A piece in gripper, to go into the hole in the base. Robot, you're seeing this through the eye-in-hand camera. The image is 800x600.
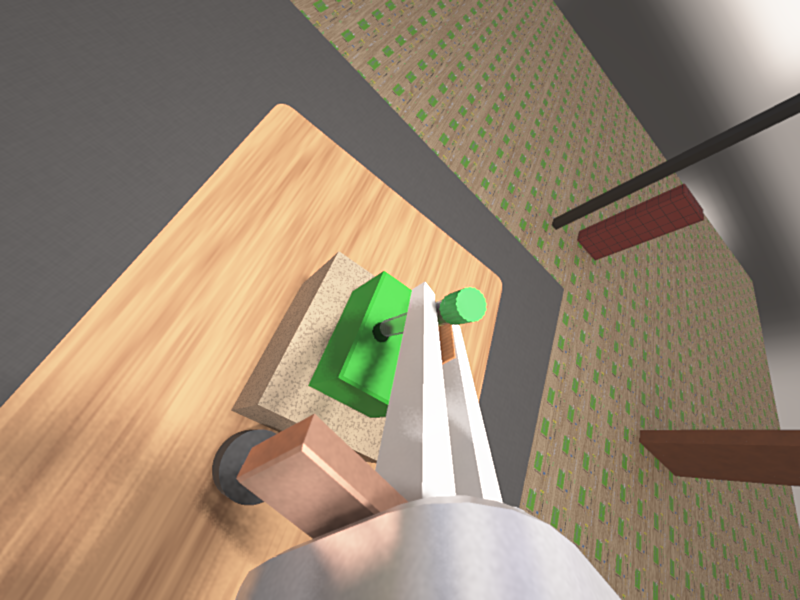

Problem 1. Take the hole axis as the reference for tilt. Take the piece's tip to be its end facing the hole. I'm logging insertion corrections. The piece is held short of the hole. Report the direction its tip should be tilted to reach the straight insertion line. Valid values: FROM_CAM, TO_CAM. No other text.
TO_CAM

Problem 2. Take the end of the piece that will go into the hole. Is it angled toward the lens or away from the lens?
Away from the lens

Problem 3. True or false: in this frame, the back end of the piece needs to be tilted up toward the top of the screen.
True

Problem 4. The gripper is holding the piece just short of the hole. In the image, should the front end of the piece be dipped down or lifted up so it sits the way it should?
down

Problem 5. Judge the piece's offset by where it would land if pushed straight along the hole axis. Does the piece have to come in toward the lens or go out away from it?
in

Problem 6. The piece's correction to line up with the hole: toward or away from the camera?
Toward

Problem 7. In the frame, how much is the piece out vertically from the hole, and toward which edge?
1 mm, toward the top edge

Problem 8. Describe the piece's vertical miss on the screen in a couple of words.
Too far up
